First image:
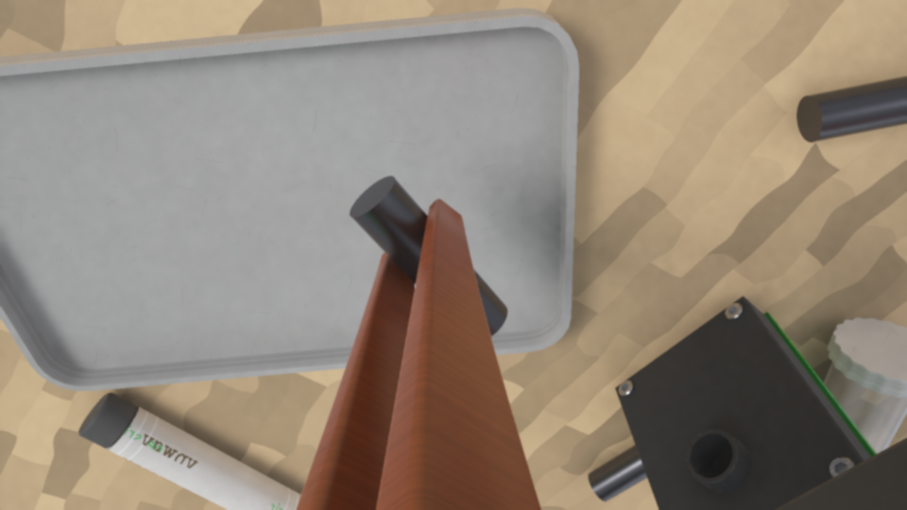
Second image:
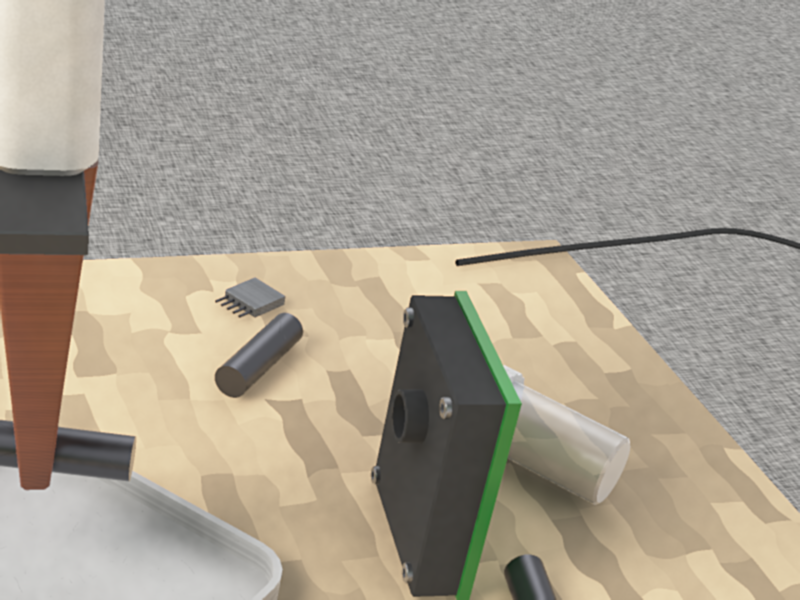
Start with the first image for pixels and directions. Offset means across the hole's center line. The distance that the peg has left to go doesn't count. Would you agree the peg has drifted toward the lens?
No
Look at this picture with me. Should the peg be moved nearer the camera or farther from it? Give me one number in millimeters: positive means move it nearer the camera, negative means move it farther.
+12.1 mm
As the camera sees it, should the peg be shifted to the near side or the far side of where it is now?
the near side
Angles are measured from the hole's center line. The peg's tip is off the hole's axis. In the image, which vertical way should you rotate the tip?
Up
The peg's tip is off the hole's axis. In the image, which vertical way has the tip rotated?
Down
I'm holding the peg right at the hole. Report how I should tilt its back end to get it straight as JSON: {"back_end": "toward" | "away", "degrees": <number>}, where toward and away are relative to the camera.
{"back_end": "away", "degrees": 5}
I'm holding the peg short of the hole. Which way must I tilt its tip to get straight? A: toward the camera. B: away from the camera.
A
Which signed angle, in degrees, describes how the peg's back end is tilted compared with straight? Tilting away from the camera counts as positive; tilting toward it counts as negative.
-5°
